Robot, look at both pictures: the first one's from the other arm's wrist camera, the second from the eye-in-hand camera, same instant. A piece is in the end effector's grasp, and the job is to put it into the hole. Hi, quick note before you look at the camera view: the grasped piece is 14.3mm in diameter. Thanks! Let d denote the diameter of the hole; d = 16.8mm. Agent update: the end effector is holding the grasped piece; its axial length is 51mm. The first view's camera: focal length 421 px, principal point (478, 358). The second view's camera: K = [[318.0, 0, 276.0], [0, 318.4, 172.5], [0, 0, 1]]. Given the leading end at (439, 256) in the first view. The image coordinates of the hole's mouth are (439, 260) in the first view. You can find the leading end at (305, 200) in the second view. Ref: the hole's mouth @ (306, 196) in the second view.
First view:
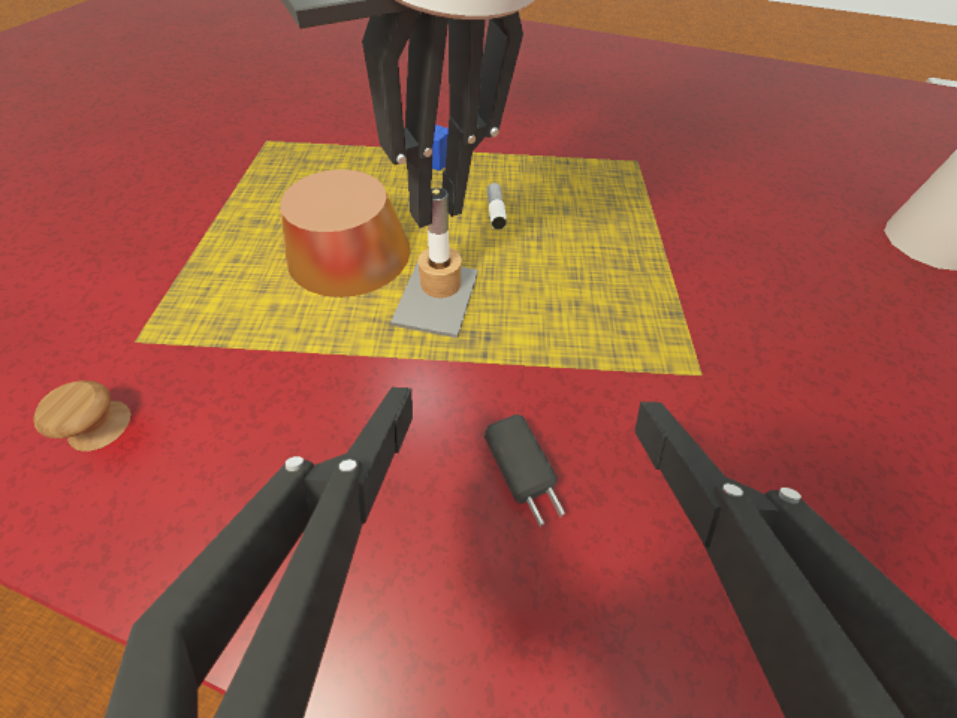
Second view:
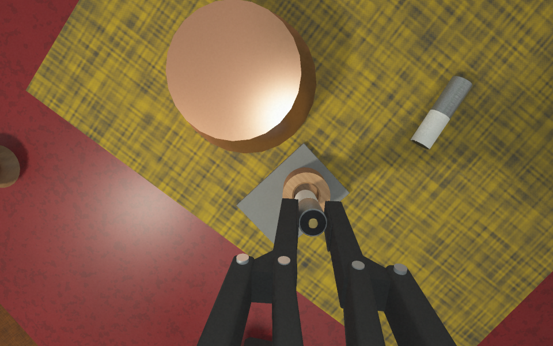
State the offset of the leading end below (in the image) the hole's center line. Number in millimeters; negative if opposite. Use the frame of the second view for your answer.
2
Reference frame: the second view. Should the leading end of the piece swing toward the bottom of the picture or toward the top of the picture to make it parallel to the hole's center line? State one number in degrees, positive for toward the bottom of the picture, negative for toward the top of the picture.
-2
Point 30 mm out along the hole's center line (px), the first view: (437, 226)
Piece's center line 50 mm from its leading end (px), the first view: (436, 193)
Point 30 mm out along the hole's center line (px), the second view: (309, 208)
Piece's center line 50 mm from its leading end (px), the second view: (313, 222)
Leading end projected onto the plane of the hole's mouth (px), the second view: (304, 198)
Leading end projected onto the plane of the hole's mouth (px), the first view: (439, 262)
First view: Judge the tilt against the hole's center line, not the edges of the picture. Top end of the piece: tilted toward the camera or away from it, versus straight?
Away
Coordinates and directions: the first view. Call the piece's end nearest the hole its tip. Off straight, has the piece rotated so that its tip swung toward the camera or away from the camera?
Toward the camera
